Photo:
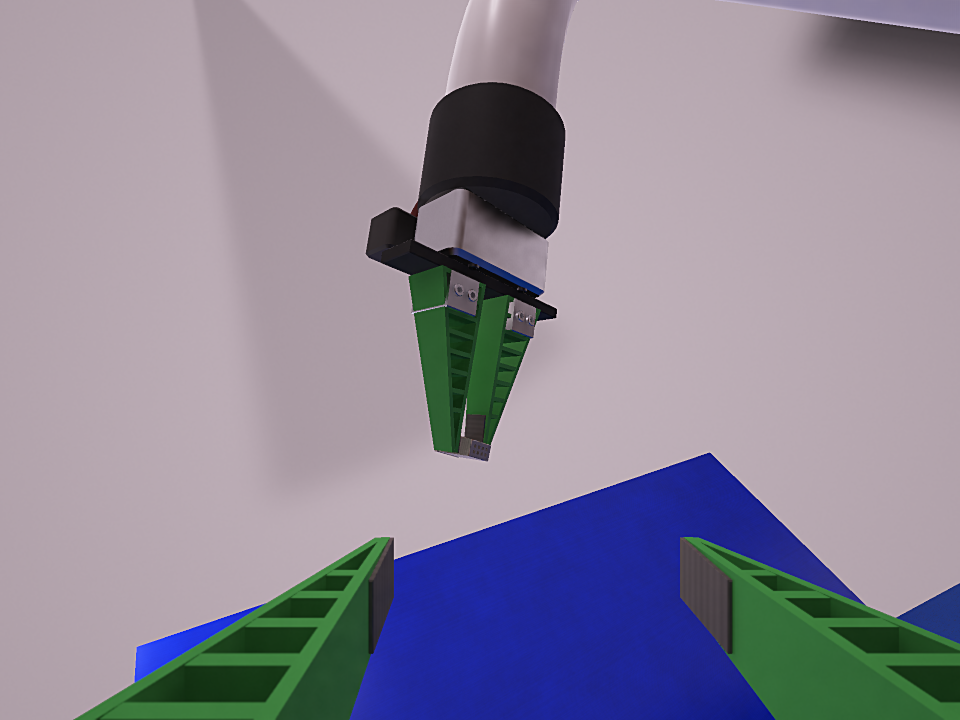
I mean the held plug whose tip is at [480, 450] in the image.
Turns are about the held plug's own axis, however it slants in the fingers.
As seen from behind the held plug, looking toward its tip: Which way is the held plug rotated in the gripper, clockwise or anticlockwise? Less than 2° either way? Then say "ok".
anticlockwise

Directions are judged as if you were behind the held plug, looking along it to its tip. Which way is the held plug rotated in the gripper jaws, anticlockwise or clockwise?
anticlockwise

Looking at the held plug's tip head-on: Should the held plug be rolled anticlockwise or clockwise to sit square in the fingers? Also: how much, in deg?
anticlockwise, 8°
